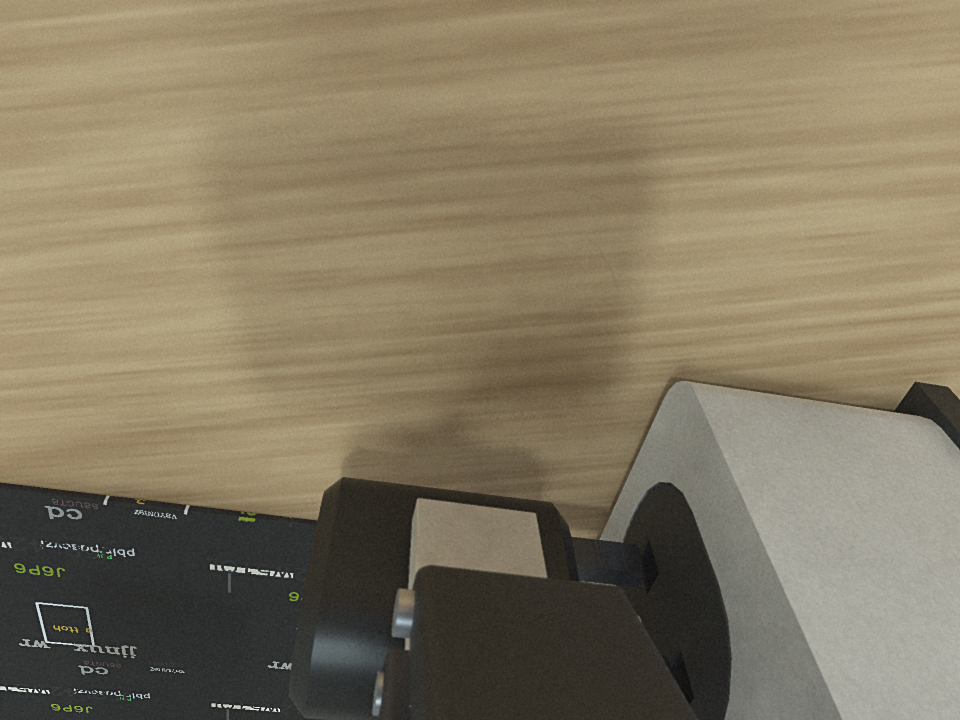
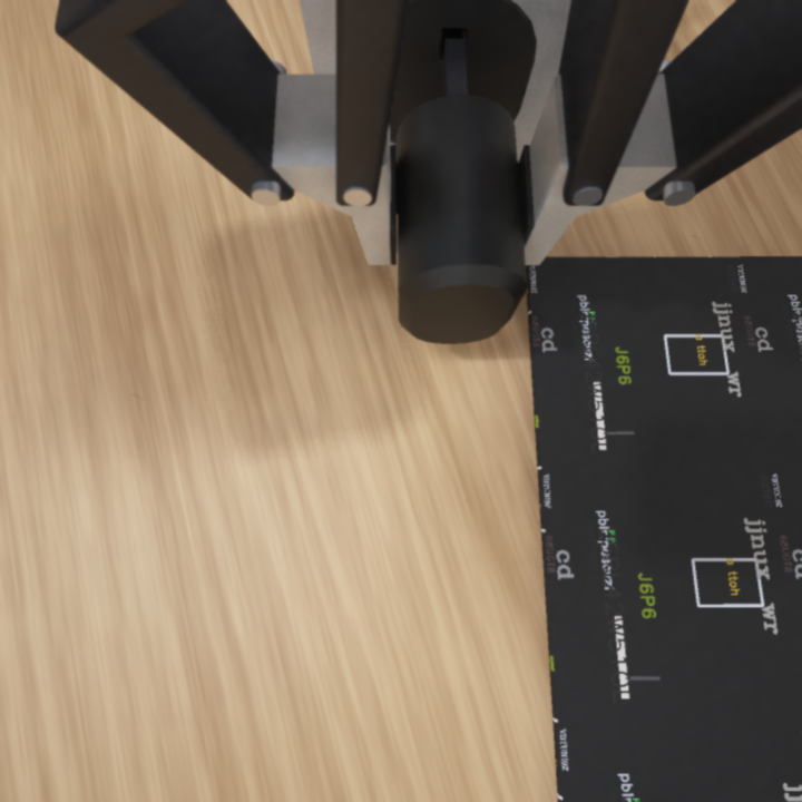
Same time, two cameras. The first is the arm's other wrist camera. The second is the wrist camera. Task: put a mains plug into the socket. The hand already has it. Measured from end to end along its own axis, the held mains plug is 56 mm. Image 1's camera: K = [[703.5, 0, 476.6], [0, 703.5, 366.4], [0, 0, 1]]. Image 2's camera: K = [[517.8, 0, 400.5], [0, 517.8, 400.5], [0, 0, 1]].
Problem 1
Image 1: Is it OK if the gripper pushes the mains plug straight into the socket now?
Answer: Yes. It's lined up and straight, so push it straight in.
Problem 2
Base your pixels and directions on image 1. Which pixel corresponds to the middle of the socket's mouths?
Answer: [662, 618]
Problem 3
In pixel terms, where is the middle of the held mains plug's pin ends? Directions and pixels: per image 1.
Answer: [653, 620]
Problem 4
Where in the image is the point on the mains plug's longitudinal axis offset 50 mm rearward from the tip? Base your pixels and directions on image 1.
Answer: [350, 590]
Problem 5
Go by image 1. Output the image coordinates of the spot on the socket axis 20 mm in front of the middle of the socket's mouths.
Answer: [546, 607]
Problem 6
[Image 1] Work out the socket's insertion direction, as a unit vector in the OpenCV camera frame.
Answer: [0.98, 0.14, 0.14]
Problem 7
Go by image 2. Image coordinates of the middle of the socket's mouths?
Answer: [448, 87]
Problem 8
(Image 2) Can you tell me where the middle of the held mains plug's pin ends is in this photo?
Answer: [449, 92]
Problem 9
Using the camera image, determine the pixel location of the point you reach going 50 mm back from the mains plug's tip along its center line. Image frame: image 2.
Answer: [457, 290]
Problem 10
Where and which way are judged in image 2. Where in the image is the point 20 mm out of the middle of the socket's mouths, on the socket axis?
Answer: [451, 161]
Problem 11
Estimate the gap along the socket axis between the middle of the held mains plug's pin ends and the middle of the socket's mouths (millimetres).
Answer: 1.6 mm
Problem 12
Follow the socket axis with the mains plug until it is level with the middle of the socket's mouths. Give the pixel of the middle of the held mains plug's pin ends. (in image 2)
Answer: [448, 86]
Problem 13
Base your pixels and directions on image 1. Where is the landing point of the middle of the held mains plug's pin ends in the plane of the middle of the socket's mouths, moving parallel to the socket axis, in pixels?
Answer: [662, 620]
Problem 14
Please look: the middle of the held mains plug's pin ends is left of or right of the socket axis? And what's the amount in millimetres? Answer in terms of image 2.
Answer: Right, 0.1 mm
